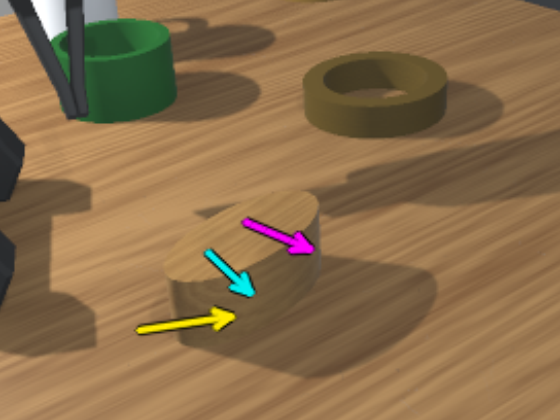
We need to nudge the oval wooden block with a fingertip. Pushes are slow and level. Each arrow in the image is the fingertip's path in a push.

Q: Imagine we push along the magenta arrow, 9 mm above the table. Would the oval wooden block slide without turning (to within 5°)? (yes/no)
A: no
